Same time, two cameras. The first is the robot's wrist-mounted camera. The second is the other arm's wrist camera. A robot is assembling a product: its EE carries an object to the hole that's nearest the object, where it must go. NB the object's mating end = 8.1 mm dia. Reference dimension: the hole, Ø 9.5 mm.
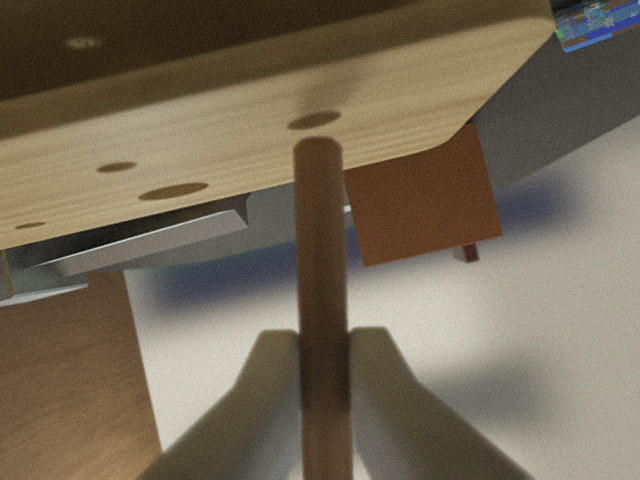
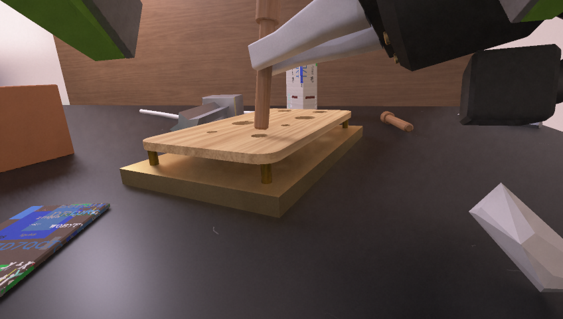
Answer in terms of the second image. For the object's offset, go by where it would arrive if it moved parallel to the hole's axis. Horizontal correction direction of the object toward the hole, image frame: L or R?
L
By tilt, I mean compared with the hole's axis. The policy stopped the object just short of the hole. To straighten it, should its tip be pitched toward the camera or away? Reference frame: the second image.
Its tip should be pitched away from the camera.
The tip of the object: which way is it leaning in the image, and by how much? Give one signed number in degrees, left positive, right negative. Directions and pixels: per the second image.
7°
